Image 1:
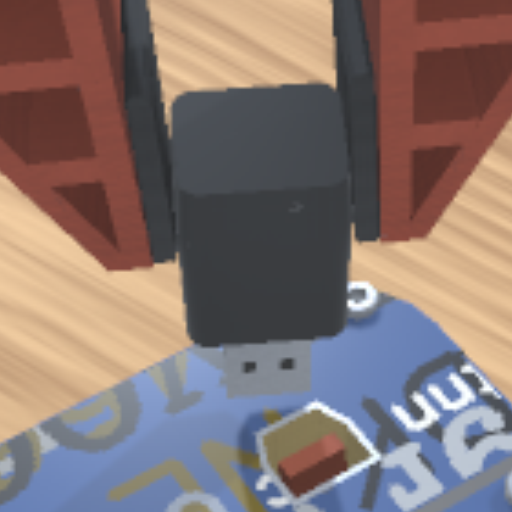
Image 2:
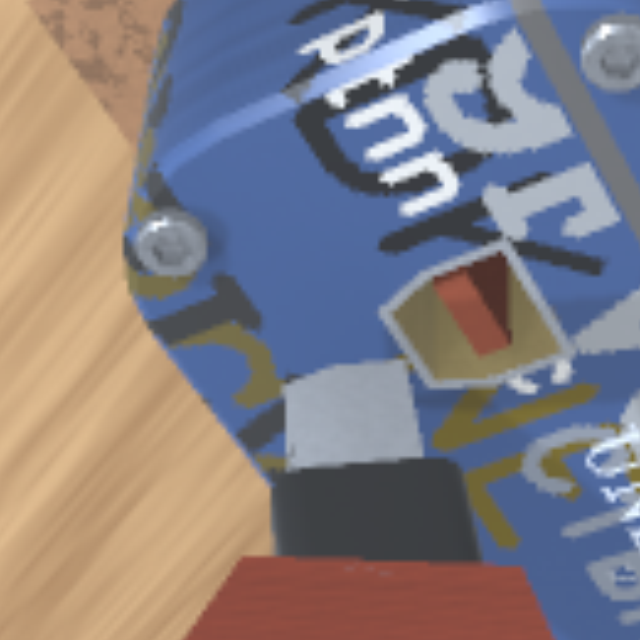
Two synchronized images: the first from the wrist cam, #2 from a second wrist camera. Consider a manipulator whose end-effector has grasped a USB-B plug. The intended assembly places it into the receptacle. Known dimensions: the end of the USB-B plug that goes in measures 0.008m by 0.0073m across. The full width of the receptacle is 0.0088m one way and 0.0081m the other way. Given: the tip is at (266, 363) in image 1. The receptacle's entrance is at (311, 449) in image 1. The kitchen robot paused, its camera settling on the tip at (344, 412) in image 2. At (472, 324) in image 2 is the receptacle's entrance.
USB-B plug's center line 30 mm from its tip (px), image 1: (260, 173)
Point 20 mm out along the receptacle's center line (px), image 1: (302, 312)
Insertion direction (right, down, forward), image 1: [0.03, 0.60, 0.80]
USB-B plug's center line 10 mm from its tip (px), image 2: (363, 525)
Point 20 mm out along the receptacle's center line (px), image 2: (471, 562)
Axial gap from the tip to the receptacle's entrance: 4 mm
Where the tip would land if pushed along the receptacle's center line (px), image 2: (347, 366)
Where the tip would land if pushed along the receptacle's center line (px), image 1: (268, 391)
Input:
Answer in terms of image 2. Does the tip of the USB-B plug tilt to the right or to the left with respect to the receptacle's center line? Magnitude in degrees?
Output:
Left, 9 deg
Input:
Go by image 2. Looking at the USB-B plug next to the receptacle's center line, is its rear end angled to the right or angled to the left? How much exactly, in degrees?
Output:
Right, 9 deg
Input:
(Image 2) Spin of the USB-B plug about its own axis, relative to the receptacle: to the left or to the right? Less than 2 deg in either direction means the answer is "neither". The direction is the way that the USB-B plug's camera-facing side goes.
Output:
Right
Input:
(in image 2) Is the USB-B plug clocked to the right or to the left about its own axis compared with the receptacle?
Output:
Right
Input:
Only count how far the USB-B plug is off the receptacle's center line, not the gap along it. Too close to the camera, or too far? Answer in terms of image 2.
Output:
Too far.
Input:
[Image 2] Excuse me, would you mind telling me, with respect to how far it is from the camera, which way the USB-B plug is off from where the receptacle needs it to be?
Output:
Too far from the camera
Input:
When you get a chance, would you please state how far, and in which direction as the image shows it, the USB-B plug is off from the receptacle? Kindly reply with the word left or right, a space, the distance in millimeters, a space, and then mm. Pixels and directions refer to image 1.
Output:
left 4 mm
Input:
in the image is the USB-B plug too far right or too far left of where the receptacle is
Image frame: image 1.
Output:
too far left
